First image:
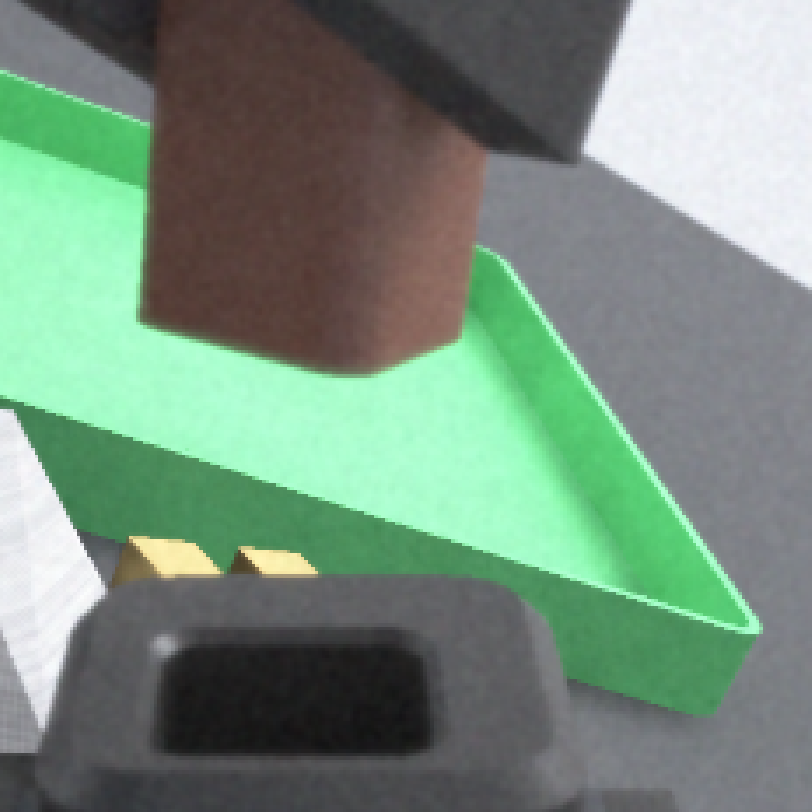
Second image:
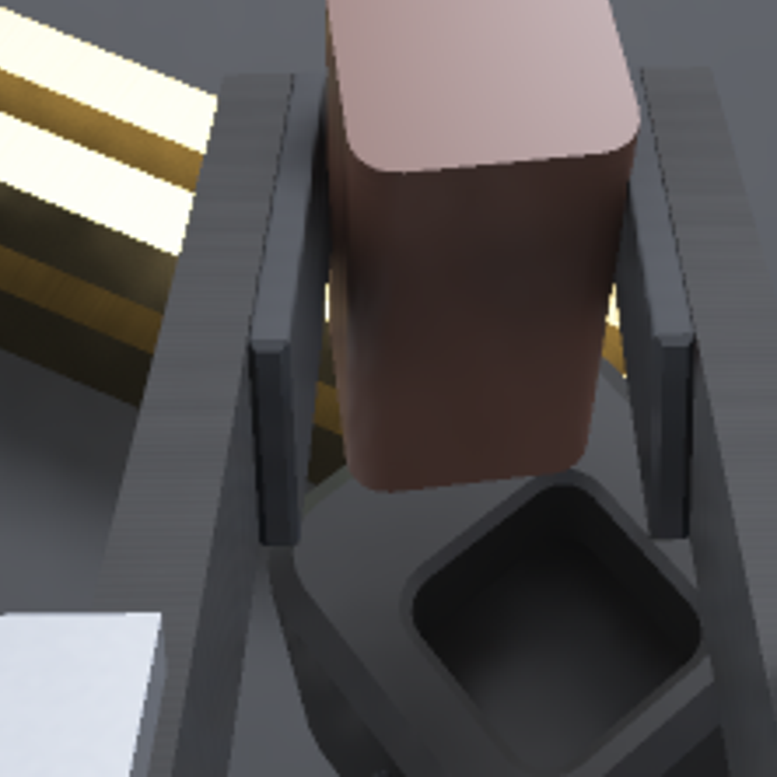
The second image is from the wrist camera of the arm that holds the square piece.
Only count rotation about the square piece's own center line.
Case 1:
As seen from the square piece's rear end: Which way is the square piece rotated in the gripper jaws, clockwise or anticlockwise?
Anticlockwise
